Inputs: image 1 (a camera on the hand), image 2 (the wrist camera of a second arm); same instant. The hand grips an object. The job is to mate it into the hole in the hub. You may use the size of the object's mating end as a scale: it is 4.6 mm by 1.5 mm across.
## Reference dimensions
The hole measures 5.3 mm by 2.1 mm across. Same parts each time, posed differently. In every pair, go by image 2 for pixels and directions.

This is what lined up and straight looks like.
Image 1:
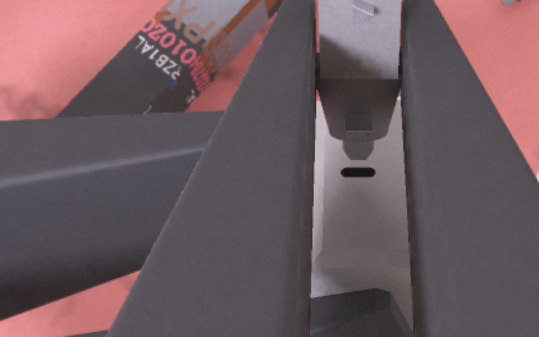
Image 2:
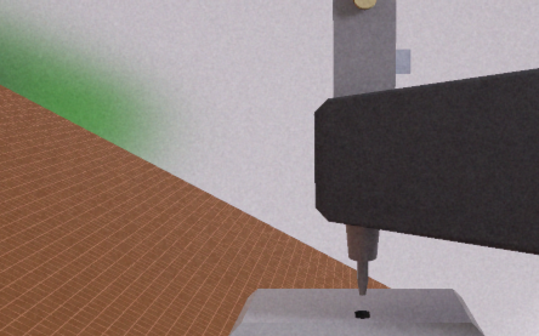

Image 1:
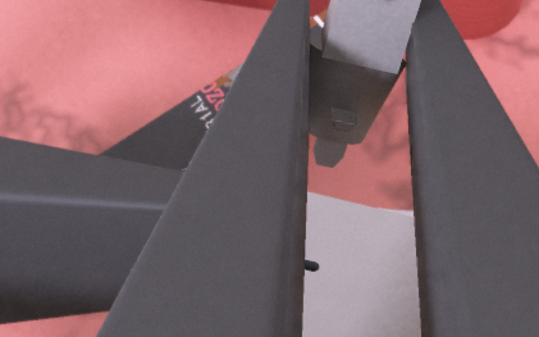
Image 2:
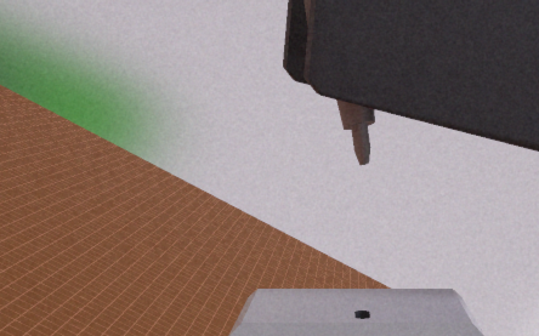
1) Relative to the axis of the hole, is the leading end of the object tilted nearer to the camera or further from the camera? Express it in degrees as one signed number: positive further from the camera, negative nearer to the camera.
-7
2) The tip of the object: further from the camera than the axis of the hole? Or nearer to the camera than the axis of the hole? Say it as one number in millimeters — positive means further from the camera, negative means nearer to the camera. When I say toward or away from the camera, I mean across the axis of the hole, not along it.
+1.5
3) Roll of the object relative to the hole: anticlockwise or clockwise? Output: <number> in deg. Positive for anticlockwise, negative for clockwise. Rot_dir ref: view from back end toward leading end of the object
+13
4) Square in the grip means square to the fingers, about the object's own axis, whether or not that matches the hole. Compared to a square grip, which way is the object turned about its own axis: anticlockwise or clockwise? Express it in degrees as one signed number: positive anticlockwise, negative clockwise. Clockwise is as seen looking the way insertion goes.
+2
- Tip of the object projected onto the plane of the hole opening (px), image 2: [363, 312]

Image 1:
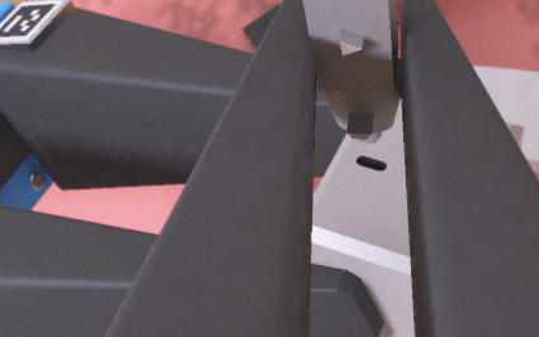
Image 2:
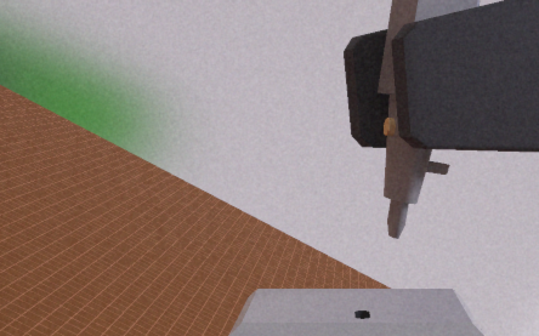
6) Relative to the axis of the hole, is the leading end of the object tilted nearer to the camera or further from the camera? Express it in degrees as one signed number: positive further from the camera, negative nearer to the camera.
-1
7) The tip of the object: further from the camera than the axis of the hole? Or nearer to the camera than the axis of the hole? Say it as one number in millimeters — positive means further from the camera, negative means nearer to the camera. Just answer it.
+1.3
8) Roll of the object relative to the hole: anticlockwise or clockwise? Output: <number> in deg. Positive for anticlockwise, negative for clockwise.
+16
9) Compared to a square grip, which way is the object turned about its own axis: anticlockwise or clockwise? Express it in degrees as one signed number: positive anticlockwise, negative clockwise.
-6
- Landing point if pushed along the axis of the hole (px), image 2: [392, 312]

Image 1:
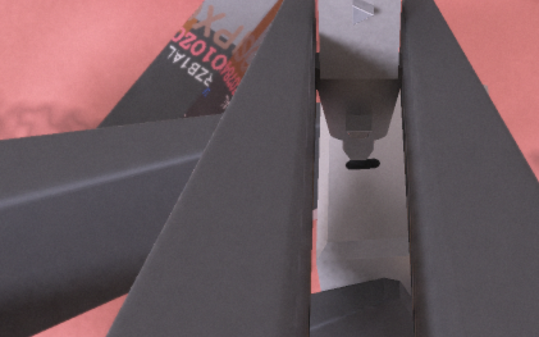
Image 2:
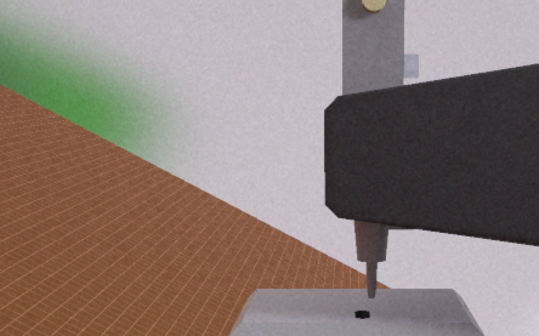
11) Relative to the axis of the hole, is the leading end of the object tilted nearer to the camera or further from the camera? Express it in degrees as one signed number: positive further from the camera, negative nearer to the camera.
-5
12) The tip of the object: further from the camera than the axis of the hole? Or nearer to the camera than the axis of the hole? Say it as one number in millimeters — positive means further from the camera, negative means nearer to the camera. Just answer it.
-0.4
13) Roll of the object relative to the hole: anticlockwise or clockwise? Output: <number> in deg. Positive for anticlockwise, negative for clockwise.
0
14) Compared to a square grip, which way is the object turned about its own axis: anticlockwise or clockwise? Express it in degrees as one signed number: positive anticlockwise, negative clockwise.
0
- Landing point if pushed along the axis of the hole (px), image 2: [371, 315]

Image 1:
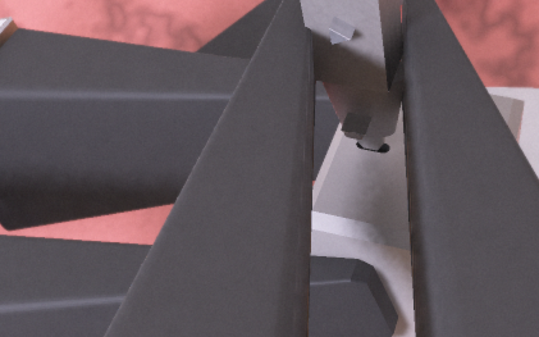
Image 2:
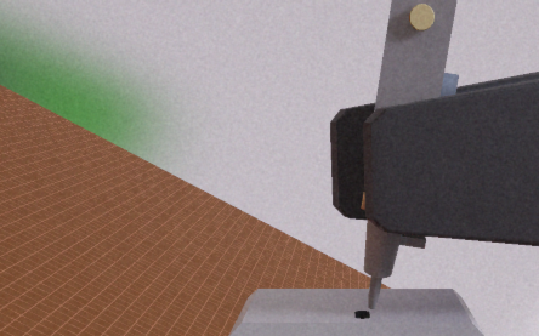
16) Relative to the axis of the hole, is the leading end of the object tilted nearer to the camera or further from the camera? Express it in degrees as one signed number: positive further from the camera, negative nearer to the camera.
+3
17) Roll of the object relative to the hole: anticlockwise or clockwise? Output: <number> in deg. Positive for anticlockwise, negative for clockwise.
-2
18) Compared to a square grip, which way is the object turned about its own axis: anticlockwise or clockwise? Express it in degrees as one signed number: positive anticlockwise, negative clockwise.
-18
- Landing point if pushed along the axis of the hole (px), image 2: [371, 314]

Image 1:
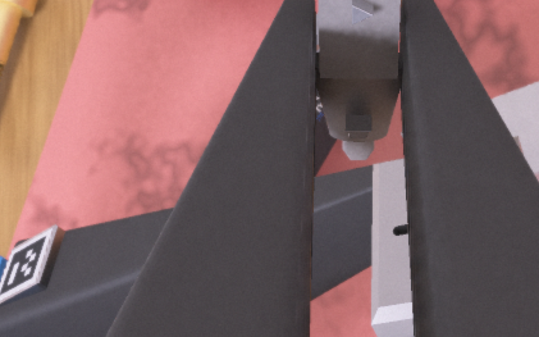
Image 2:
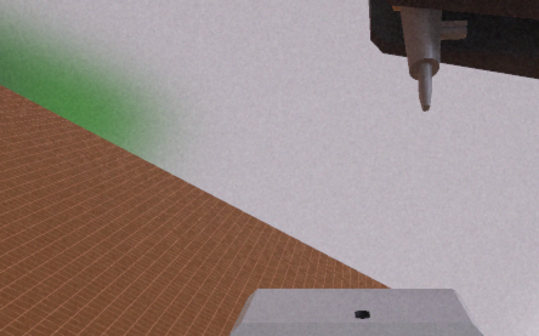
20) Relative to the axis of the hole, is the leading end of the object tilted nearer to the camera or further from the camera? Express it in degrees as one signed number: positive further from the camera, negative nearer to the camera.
-17
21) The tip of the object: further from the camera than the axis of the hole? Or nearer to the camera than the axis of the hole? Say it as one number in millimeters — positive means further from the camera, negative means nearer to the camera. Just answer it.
+0.5
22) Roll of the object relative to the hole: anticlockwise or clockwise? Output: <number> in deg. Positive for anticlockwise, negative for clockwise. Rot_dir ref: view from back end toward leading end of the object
+1
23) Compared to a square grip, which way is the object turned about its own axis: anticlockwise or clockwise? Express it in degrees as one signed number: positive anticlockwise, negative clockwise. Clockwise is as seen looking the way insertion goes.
-1
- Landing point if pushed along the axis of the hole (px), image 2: [421, 314]
